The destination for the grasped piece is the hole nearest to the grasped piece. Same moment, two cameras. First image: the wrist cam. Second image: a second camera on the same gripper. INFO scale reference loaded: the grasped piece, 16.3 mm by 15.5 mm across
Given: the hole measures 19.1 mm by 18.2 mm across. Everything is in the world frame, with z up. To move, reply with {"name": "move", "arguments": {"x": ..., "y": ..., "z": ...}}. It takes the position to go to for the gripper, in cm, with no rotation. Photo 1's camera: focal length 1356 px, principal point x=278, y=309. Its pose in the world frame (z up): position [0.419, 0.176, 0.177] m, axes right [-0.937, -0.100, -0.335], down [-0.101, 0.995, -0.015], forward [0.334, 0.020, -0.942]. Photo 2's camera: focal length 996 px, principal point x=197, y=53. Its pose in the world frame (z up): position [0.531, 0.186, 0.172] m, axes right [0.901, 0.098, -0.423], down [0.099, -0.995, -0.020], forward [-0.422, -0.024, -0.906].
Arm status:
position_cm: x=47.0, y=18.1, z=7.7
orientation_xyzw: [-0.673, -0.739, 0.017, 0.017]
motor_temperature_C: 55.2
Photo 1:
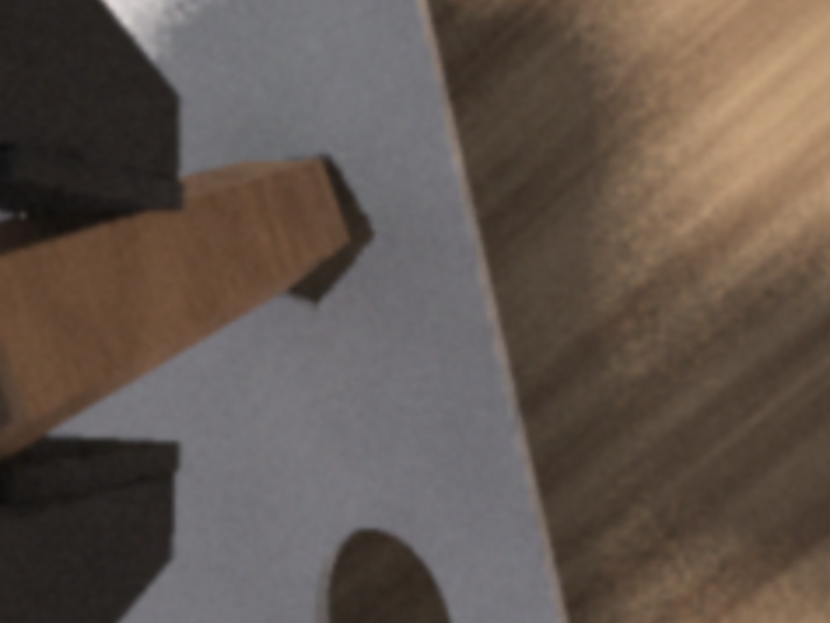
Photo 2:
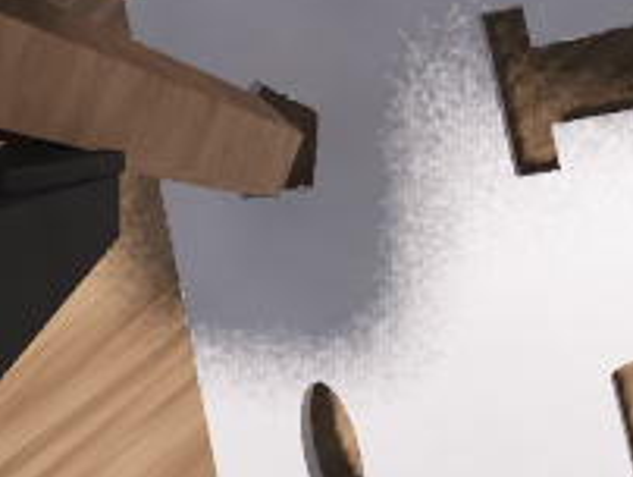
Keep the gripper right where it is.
{"name": "move", "arguments": {"x": 47.0, "y": 18.1, "z": 7.7}}
